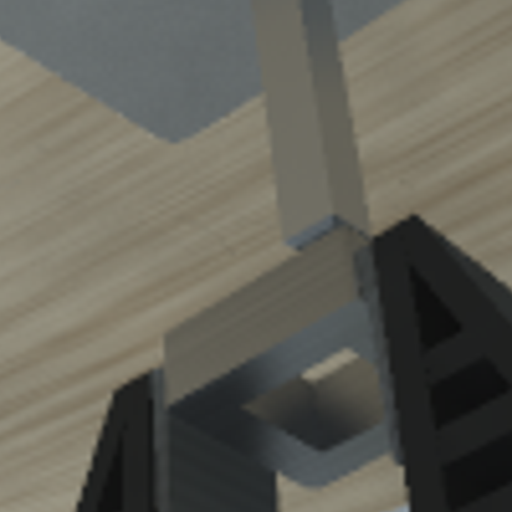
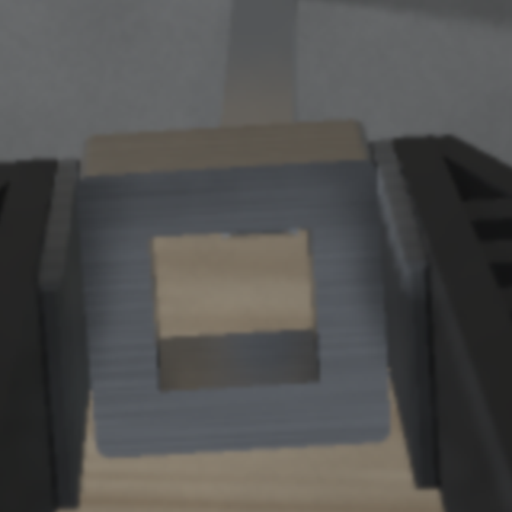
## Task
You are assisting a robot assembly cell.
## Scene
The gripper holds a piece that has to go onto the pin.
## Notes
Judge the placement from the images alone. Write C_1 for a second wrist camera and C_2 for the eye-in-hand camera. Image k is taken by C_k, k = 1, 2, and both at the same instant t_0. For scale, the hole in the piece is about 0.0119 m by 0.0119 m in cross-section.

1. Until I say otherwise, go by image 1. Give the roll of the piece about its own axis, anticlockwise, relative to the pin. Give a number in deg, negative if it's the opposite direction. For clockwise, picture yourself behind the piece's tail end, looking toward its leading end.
-1

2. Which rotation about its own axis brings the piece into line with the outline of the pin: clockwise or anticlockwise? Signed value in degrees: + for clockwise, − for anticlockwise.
-1

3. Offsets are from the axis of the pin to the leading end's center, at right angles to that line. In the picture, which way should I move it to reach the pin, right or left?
right

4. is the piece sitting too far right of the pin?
no

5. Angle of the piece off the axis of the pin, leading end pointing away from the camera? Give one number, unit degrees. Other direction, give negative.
6

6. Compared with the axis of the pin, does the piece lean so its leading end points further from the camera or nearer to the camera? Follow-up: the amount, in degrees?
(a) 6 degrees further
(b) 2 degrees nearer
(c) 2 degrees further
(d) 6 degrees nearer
a

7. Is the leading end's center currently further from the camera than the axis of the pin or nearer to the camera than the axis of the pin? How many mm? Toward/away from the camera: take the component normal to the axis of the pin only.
Further, 1 mm

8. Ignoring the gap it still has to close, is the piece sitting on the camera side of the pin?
No
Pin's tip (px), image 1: (328, 246)
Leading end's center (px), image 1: (323, 330)
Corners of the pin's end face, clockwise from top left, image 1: (293, 248), (332, 225), (363, 244), (324, 266)
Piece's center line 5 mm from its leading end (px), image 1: (329, 373)
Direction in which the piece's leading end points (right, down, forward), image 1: [0.00, -0.60, 0.80]
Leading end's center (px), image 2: (231, 260)
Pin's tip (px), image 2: (257, 206)
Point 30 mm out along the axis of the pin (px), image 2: (248, 424)
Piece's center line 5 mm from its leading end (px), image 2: (233, 289)
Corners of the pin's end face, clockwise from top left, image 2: (226, 181), (284, 178), (289, 232), (230, 235)
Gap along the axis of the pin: 9 mm
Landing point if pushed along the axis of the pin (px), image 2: (235, 207)
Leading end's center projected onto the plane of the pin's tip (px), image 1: (313, 254)
